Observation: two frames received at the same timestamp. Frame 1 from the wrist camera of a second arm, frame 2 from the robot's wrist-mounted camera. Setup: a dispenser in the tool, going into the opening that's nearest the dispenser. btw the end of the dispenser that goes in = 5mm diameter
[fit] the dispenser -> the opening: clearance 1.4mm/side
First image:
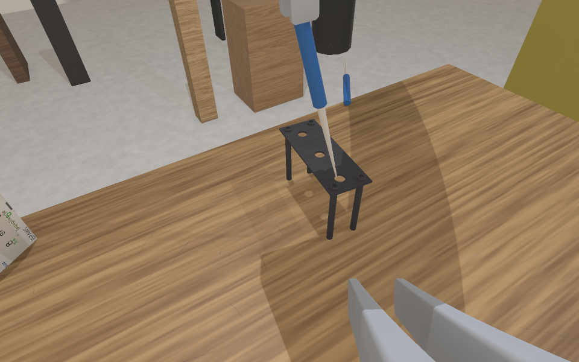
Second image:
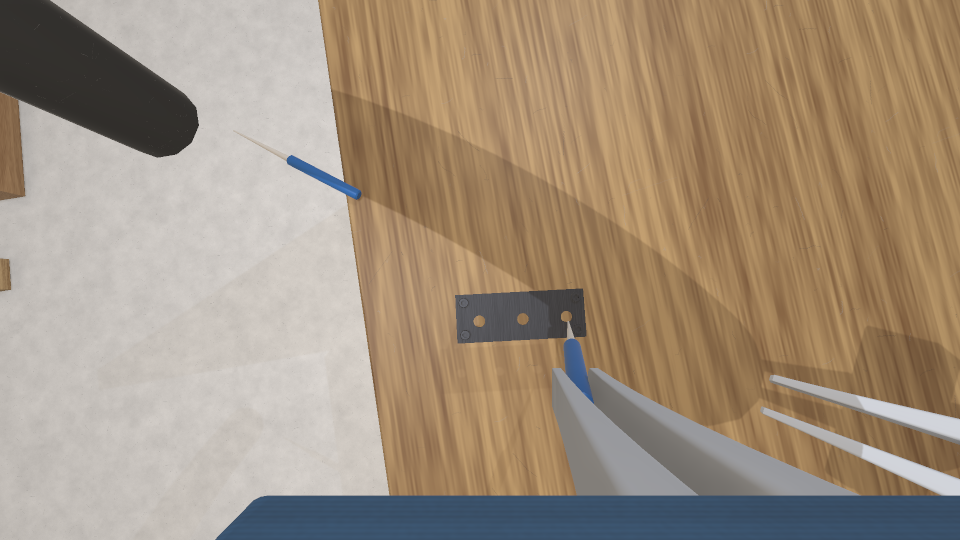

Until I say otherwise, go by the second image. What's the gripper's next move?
Swing the dispenser's rear end 11.5 degrees right and 10.1 degrees up in the image, pivoting on its tip. Shift the dispenser 3.1 mm up in the image. Then push it straight in.
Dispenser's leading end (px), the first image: (336, 177)
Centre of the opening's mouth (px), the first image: (339, 177)
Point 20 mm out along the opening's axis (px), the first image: (342, 155)
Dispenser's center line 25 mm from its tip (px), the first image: (329, 146)
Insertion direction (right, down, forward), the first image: [0.03, 0.73, 0.69]
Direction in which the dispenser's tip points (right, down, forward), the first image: [0.26, 0.78, 0.57]
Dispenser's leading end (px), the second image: (568, 321)
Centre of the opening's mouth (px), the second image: (566, 316)
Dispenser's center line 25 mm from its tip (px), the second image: (569, 331)
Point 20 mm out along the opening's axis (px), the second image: (574, 318)
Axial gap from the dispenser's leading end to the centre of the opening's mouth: 2.1 mm
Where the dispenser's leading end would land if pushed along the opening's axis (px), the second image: (567, 321)
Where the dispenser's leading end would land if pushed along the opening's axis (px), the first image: (336, 179)

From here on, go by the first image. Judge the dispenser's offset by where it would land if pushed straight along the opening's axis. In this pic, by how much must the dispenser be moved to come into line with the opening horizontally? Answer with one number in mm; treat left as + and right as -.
-2.4 mm

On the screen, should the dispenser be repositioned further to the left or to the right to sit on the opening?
It should be repositioned further to the right.
